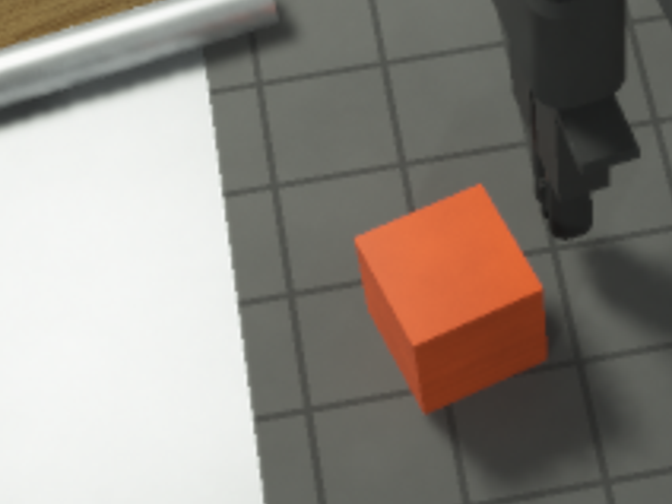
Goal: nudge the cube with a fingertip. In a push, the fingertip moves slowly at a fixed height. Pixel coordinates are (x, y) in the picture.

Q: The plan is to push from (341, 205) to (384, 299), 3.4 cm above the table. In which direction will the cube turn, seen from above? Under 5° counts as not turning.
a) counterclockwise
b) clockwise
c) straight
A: a
